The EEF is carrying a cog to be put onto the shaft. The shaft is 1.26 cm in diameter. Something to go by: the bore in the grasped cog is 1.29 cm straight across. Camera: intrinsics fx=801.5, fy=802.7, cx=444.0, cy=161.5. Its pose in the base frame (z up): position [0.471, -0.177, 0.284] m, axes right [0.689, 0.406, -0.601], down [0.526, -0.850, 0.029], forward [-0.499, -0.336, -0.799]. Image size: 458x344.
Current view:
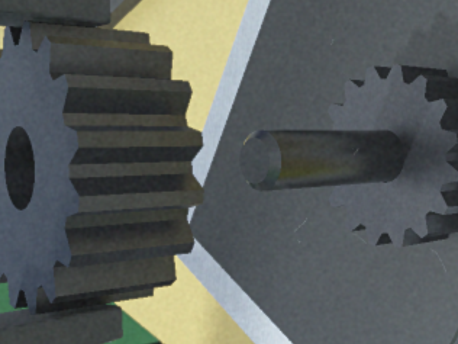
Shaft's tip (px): [254, 160]
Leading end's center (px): [136, 164]
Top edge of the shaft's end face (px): [253, 137]
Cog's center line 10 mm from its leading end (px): [76, 166]
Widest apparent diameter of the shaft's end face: 46 px
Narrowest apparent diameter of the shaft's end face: 30 px
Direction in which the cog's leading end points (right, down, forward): [0.69, -0.03, 0.73]
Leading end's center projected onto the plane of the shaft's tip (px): [271, 160]
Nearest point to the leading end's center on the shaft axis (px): [118, 165]

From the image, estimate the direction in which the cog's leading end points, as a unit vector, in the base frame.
[0.10, 0.06, -0.99]

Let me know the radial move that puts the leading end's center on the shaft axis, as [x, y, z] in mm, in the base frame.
[-4.5, -3.0, 0.0]

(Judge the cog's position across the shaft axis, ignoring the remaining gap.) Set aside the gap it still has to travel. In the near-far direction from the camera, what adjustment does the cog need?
Move it farther from the camera.

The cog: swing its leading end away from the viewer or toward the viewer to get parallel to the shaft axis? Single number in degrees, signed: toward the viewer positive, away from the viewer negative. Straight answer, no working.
-7

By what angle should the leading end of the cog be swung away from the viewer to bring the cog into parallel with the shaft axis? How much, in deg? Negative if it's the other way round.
+7

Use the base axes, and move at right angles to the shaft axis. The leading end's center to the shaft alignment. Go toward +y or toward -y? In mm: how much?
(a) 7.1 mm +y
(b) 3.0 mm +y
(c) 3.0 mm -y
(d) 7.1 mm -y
c

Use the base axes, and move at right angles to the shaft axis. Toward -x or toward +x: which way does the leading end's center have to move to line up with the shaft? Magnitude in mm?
4.5 mm -x
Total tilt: 7°
